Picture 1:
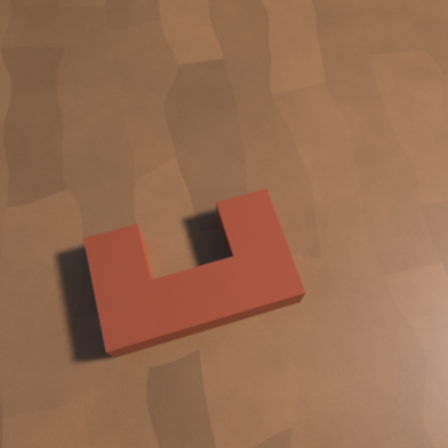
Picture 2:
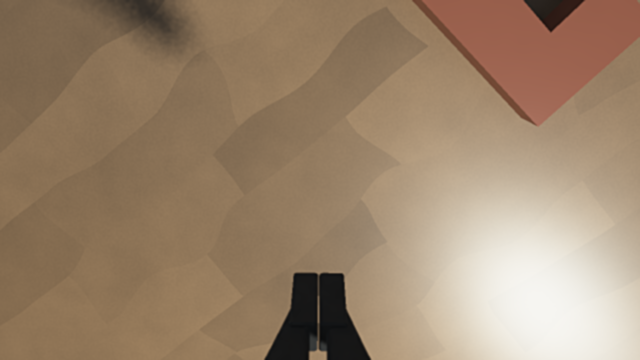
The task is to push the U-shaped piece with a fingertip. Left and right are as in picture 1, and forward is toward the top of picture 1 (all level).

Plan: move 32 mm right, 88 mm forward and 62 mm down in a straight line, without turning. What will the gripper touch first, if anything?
Nothing
